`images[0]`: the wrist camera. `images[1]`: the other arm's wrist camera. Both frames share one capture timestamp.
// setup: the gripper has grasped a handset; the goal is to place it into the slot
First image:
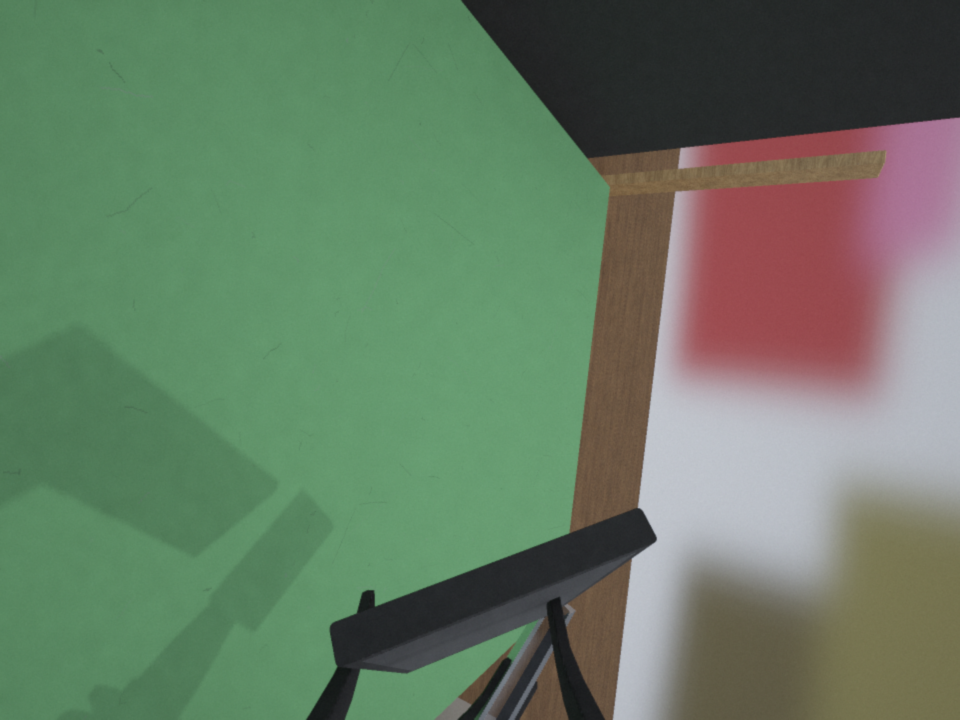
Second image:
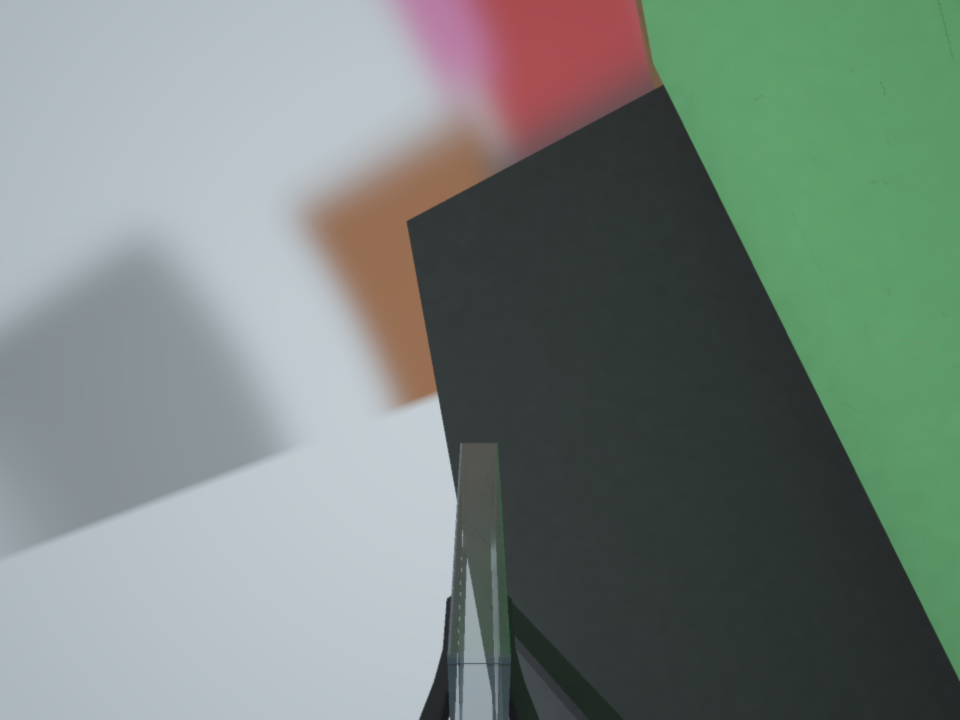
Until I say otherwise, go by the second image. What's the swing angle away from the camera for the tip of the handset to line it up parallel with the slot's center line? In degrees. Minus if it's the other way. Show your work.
Tip at (563, 672)
10 mm back along its center line: (562, 696)
If it were straight, that would be at (560, 693)
The difference has a component of 3.3 px towards the camera
At about 3.28 px/mm, that's 3.3 / 3.28 = 1.0 mm
Its tail end leans asin(1.0 / 10) = 6° that way, so its tip points away from the camera
So: -6

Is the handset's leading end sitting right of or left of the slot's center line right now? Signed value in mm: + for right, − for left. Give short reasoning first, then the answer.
Tip at (563, 672), slot at (479, 637)
Gap along the axis ≈ 13.1 mm
Pushed straight in, it lands at (566, 642)
Its miss has a component of 87.3 px right
Scale that way ≈ 3.46 px/mm
Offset = 87.3 / 3.46 = 25.2 mm
So: 25.2

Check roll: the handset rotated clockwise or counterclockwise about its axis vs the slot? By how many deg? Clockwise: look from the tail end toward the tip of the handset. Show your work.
Across its tip, its midline runs from (553, 678) to (572, 665)
Matched to the slot, that would run from (549, 672) to (576, 671)
So it's rolled about 33° clockwise
So: clockwise, 33°

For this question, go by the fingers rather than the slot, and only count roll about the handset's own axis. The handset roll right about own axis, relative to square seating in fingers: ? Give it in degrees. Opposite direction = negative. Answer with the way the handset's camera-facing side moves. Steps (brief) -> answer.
Across its tip, its midline runs from (553, 678) to (572, 665)
Square in the fingers, that would run from (556, 682) to (568, 662)
So it's rolled about 21° left
So: -21

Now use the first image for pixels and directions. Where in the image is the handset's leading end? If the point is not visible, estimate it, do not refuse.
(479, 632)

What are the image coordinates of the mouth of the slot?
(523, 673)

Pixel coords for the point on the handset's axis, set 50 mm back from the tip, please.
(484, 621)

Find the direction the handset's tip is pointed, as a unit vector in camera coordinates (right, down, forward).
[-0.03, 0.53, 0.84]

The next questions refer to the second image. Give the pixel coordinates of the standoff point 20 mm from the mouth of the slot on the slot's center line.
(479, 681)

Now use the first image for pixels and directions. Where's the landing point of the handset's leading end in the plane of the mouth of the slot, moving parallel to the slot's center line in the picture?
(475, 637)

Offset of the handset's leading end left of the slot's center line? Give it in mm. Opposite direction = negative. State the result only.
21.3

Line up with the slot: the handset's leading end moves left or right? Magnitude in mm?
right, 21.3 mm
